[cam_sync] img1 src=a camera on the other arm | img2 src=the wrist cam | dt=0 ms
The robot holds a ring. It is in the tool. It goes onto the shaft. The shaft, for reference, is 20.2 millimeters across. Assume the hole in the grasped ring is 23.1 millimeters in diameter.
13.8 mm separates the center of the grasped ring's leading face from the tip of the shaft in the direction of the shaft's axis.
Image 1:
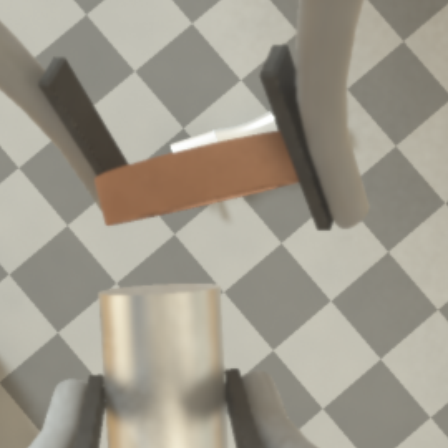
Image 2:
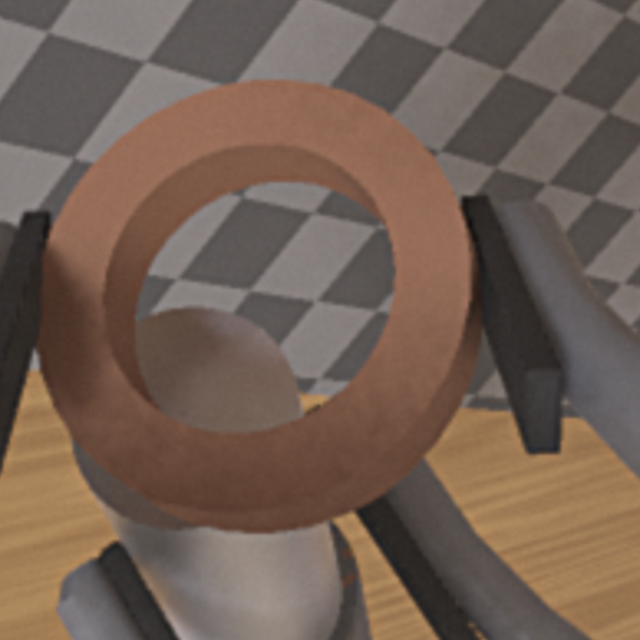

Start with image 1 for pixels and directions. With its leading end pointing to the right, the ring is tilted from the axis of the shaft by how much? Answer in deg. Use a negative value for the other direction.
10

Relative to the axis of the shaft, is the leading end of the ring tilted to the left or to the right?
right

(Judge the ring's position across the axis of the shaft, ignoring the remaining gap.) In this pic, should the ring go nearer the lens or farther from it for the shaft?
Farther

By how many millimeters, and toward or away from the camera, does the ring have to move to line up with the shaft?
2.5 mm away from the camera.
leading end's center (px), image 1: (210, 202)
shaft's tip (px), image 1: (159, 289)
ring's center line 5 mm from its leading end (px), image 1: (203, 172)
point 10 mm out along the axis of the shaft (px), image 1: (156, 228)
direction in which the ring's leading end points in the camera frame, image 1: [0.23, 0.97, 0.08]
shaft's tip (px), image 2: (184, 413)
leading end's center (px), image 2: (271, 314)
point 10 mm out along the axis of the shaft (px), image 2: (167, 368)
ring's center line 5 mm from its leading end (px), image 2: (255, 293)
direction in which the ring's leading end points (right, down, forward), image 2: [0.22, 0.46, 0.86]
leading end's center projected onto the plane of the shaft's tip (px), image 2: (287, 381)
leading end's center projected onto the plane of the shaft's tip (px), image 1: (214, 287)
